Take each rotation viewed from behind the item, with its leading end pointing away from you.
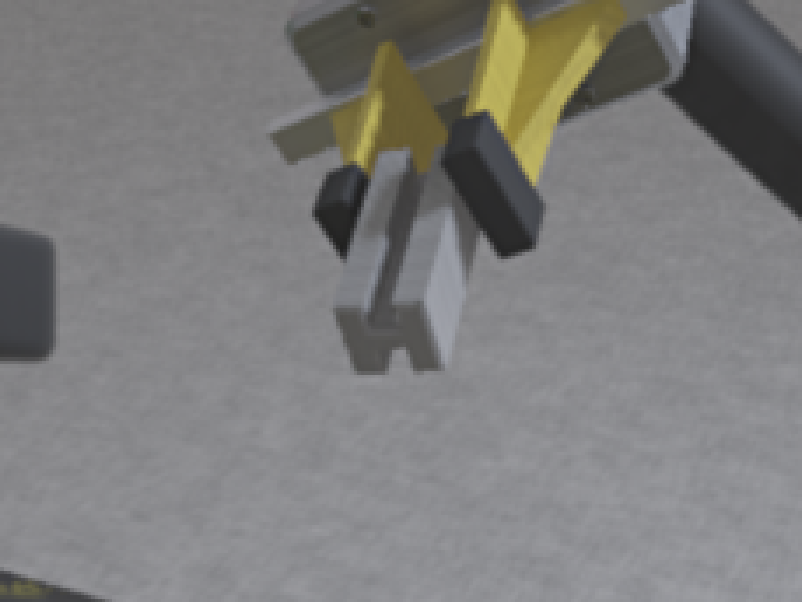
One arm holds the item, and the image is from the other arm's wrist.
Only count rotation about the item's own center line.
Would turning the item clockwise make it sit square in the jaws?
yes
